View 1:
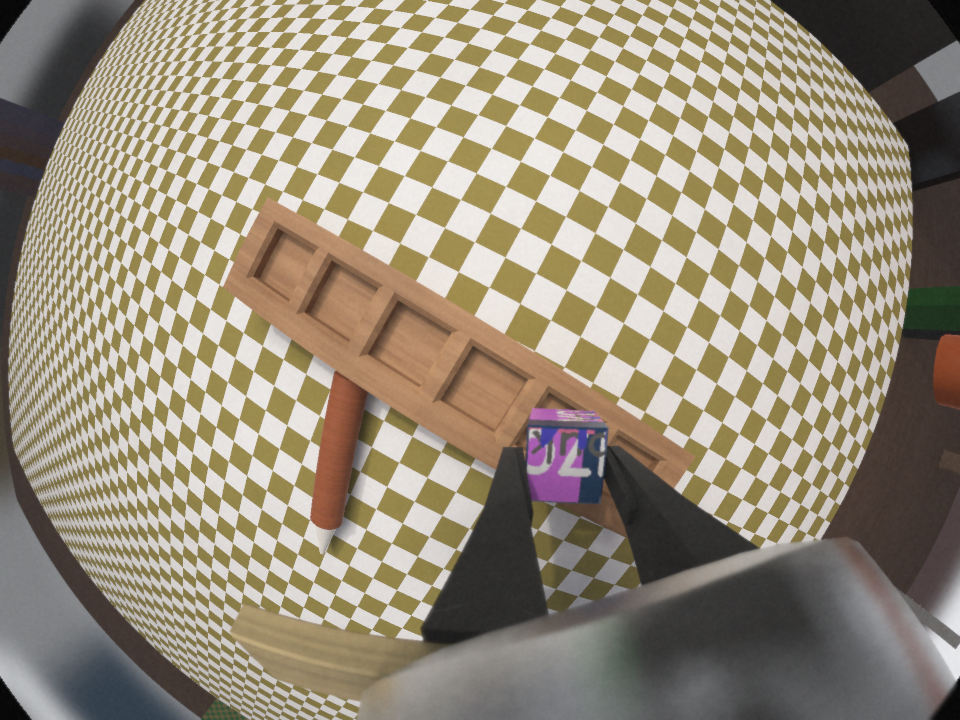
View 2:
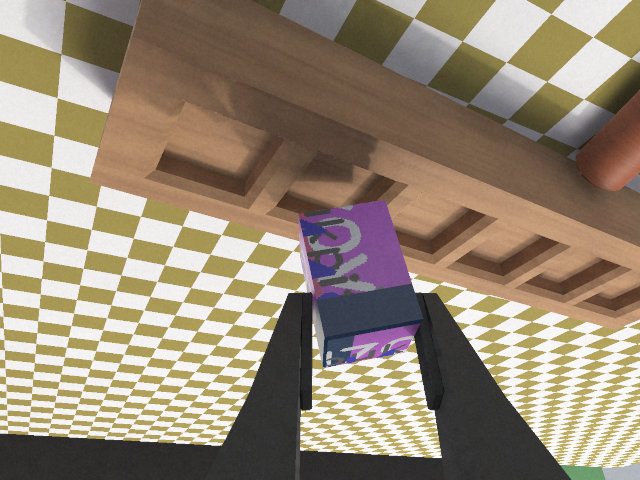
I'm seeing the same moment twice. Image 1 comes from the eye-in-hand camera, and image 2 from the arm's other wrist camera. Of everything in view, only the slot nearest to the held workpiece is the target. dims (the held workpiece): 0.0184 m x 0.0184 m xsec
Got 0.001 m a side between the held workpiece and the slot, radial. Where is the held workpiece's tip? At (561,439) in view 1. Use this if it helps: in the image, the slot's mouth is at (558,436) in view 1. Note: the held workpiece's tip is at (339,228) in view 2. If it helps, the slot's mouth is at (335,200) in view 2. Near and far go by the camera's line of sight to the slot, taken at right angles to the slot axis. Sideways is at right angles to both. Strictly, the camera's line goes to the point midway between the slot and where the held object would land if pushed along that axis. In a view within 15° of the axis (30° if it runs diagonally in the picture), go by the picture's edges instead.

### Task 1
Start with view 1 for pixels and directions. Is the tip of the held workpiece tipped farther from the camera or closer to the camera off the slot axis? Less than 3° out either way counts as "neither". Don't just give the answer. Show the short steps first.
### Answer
Tip at (561,439)
20 mm back along its center line: (564,457)
If it were straight, that would be at (575,463)
The difference has a component of 10.1 px closer to the camera
At about 3.63 px/mm, that's 10.1 / 3.63 = 2.8 mm
Its tail end leans asin(2.8 / 20) = 8° that way, so its tip points farther from the camera
Answer: farther

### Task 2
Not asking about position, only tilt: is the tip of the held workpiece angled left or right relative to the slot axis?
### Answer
right

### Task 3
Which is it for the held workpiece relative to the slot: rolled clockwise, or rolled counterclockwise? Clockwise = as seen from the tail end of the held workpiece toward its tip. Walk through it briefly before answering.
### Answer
Across its tip, its midline runs from (532,438) to (589,440)
Matched to the slot, that would run from (537,424) to (584,454)
So it's rolled about 30° counterclockwise
Answer: counterclockwise

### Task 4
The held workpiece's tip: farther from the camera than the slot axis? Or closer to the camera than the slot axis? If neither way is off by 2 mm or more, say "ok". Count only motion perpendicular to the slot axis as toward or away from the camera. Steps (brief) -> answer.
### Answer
View 1: tip at (561,439), slot at (558,436)
View 2: tip at (339,228), slot at (335,200)
Let g be the gap along the axis, d the offset away from view 1's camera, and s the offset to the right in view 1
s ≈ 0.2 mm
In view 1 it looks 1.3 mm out along the axis: 0.34 g + 0.94 d = 1.3
In view 2 it looks 6.4 mm out along the axis: 0.78 g - 0.55 d + 0.29 s = 6.4
Solving: g = 7.3 mm, d = -1.2 mm
Answer: ok
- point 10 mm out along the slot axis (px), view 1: (564,445)
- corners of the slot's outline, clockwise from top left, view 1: (549,393), (601,424), (566,475), (515,446)
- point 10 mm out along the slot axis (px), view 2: (338,235)
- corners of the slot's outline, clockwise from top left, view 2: (319,157), (397,187), (348,234), (275,212)
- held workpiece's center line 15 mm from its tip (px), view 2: (354,288)
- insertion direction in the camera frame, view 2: [-0.05, -0.83, 0.56]
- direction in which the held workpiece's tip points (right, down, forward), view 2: [-0.19, -0.85, 0.49]
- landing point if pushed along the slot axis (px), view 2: (337,203)
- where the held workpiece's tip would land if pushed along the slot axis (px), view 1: (557,432)

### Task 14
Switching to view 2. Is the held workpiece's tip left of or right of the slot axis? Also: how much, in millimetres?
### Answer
0.4 mm right
